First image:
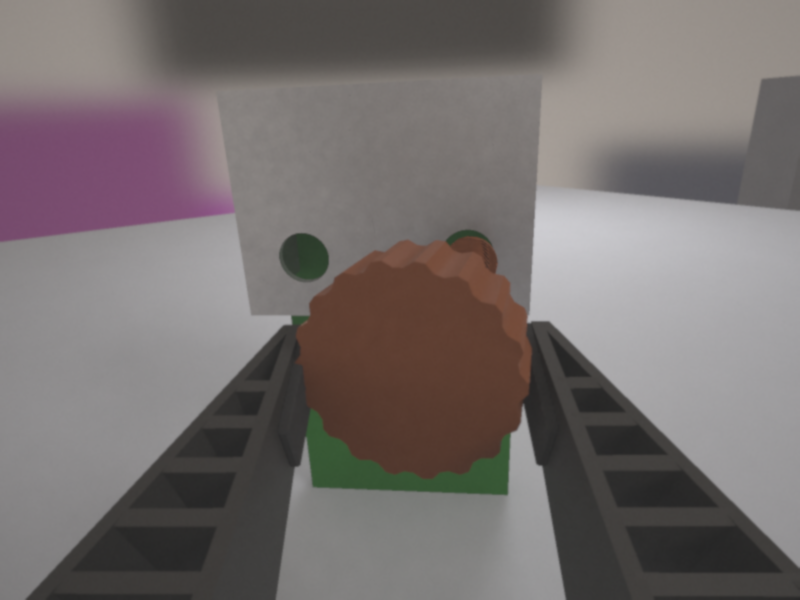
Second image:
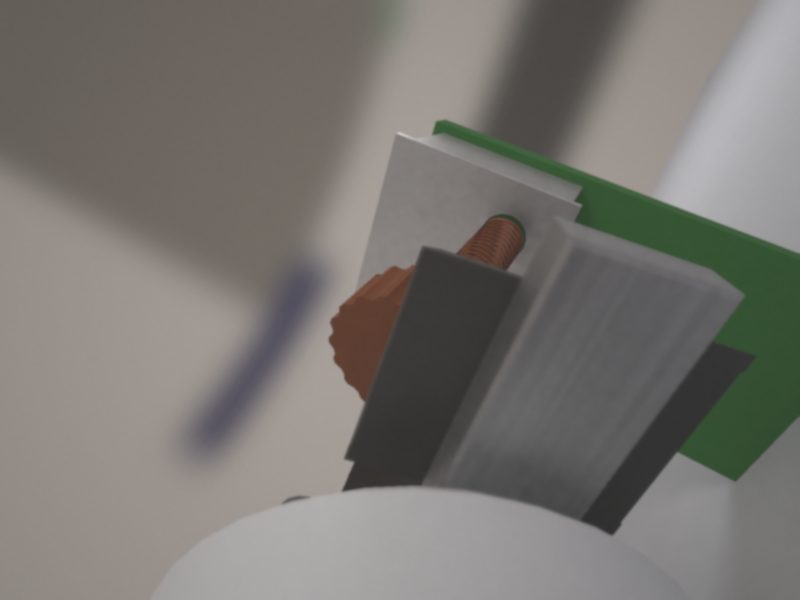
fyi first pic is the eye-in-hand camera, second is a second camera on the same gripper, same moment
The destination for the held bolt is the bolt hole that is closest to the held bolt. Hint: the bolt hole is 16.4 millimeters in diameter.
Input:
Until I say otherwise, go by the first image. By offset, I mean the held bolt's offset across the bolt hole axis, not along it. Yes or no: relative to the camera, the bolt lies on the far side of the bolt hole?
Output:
Yes

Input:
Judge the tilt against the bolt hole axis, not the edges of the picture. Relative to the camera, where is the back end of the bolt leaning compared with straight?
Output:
Toward the camera

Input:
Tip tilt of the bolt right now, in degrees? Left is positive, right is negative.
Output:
-10.2°

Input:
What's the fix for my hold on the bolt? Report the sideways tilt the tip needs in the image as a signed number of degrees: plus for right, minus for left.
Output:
-10.2°

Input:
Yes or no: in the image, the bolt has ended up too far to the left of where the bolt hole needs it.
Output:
No
